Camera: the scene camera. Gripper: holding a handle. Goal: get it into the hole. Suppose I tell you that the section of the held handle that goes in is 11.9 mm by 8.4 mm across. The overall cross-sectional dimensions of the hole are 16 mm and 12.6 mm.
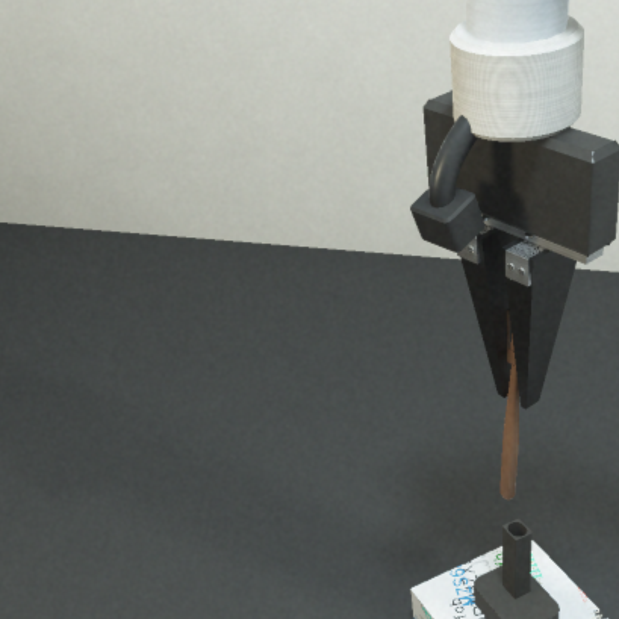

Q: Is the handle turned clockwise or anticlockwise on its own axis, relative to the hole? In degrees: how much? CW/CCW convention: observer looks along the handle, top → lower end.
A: Hard to tell from this view: probably between 9° clockwise and 23° anticlockwise. I'd look again from closer, or from another side.

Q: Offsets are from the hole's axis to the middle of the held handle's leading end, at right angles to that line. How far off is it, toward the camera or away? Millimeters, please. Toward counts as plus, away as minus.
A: -13.9 mm

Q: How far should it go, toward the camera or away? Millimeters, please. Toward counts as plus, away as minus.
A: +13.9 mm

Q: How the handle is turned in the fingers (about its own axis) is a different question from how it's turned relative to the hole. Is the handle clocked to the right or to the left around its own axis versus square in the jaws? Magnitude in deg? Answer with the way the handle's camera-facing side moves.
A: Can't tell exactly from this view: probably between 9° left and 23° right. I'd look again from closer, or from another side.

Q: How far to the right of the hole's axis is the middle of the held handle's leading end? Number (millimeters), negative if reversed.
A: -7.7

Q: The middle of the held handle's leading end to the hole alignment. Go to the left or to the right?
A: right

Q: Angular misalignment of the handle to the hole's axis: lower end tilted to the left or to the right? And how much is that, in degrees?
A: 2° left

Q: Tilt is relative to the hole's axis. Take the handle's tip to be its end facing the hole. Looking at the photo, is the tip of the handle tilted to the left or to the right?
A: To the left.
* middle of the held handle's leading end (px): (507, 497)
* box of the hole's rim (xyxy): [507, 522, 527, 536]
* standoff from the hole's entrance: 19.6 mm
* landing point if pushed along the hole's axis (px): (507, 516)
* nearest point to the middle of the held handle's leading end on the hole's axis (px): (517, 510)
